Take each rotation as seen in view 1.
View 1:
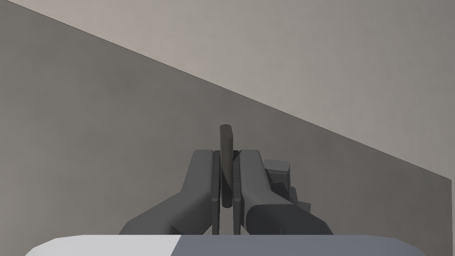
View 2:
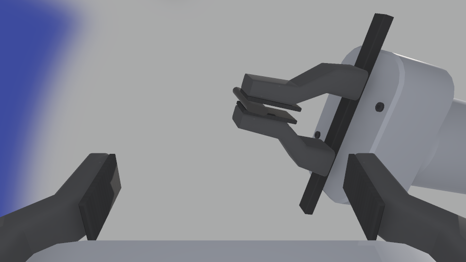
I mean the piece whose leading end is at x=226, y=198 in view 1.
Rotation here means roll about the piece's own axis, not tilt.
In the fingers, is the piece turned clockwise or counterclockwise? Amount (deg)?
Counterclockwise, 4 degrees
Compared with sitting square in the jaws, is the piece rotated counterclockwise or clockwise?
Counterclockwise
